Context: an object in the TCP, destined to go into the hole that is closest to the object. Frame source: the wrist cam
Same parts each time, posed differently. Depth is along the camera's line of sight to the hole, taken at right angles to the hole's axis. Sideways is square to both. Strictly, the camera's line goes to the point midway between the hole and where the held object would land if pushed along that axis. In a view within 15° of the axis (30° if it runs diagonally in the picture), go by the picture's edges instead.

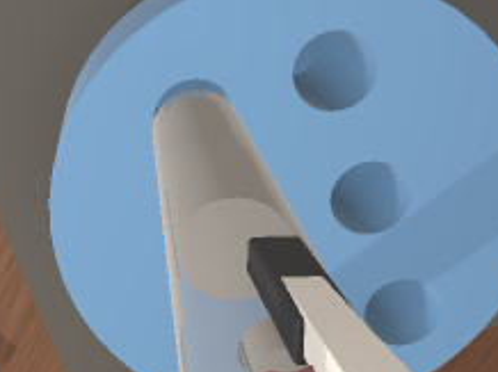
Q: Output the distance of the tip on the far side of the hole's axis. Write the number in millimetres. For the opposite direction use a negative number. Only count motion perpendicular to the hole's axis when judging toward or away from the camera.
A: -10.0
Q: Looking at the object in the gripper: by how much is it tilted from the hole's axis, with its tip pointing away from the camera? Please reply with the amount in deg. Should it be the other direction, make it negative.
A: 0
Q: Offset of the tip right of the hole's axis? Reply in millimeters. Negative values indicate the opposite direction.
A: -1.6

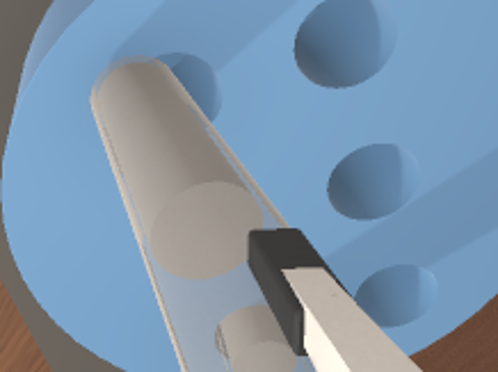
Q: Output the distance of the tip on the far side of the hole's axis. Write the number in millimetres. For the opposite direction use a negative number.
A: -5.7
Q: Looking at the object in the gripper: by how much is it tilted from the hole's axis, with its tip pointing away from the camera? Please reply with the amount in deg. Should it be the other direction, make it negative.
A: 0
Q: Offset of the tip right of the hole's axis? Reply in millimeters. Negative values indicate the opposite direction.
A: -12.1

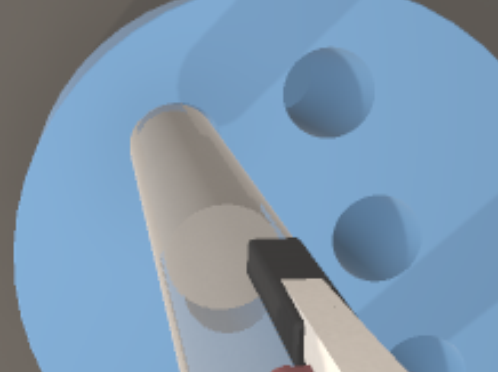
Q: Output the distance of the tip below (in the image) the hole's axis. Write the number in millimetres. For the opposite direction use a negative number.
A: -4.1
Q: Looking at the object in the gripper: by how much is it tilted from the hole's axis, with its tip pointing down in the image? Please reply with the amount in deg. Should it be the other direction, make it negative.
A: -6
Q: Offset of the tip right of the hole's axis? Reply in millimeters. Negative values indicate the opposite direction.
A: -3.6

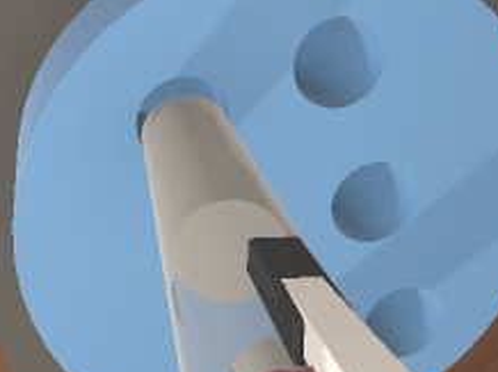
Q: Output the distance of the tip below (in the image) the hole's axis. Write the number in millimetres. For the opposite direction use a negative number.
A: 2.4
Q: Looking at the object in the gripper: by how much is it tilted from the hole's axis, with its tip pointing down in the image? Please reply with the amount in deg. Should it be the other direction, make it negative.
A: 1
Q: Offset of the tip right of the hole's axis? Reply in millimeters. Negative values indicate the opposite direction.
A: -0.7

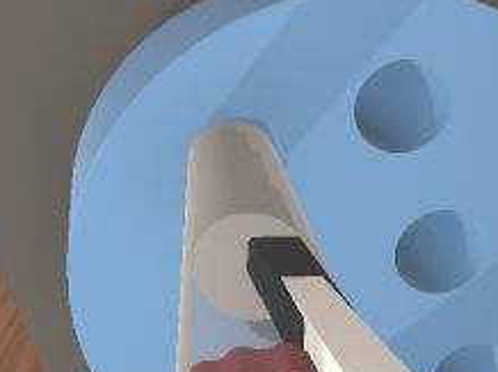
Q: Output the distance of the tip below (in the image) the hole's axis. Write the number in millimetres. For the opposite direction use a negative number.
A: -1.8
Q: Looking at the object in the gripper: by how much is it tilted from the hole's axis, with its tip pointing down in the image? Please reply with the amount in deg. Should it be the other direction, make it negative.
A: 3
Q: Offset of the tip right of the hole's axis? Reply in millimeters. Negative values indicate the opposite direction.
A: -3.5
